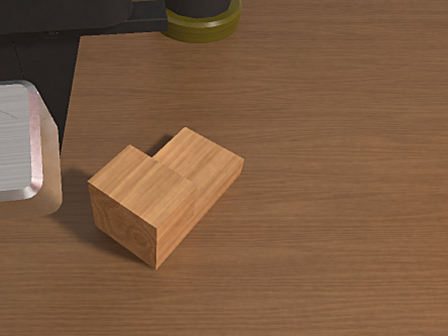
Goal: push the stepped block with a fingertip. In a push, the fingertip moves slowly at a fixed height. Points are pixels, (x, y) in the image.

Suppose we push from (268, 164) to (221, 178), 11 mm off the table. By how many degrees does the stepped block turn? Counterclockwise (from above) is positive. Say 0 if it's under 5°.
11
